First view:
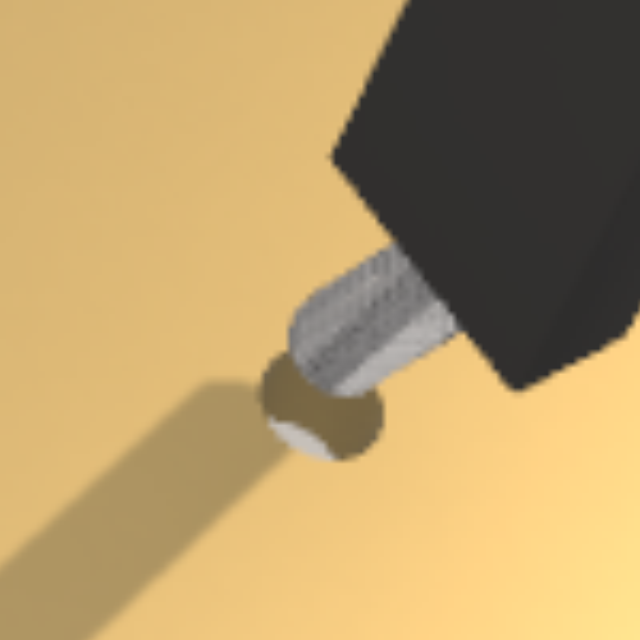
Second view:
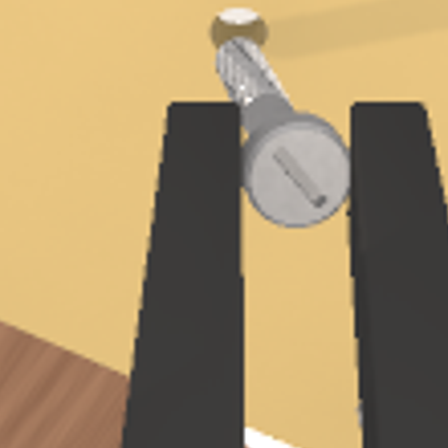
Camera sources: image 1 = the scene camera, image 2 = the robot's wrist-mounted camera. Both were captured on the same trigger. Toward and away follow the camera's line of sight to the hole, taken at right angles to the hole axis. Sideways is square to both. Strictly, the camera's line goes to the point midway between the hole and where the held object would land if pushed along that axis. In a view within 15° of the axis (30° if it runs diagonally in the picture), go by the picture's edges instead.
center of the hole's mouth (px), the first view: (322, 403)
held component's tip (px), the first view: (337, 343)
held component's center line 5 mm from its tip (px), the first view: (388, 311)
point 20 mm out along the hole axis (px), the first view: (498, 87)
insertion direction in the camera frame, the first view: [-0.28, 0.68, 0.68]
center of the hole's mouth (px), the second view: (238, 32)
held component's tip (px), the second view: (238, 60)
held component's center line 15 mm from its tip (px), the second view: (267, 116)
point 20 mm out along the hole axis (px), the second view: (238, 182)
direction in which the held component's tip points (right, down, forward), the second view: [-0.15, -0.23, 0.96]
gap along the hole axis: 3.1 mm
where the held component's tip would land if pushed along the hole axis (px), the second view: (238, 39)
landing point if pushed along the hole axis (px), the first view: (311, 389)

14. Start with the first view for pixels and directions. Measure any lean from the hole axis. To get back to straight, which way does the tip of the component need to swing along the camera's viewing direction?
Toward the camera

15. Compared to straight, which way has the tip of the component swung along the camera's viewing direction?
Away from the camera

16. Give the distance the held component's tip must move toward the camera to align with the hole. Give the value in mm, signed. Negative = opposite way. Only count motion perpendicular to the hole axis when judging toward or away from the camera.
0.3

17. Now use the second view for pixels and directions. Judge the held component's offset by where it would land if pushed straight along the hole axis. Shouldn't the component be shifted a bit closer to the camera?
Yes
